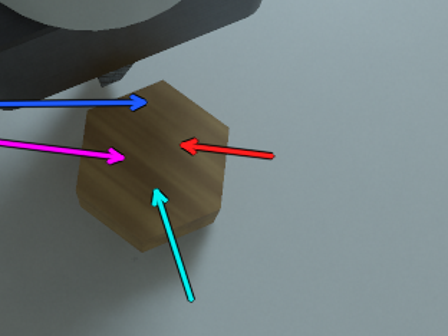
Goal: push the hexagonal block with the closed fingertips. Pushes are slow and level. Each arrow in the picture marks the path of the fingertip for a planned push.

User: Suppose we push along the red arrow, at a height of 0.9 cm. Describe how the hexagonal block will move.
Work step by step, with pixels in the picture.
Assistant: The push goes from [271, 156] to [183, 145].
In the picture, it goes mostly left.
The center of mass is at [152, 168]. Projected to the push's height, it's at [151, 172].
The push's line passes above the center of mass.
Pushing left, above the center of mass, turns it counterclockwise.
Answer: It slides, and turns counterclockwise by about 25° (seen from above).
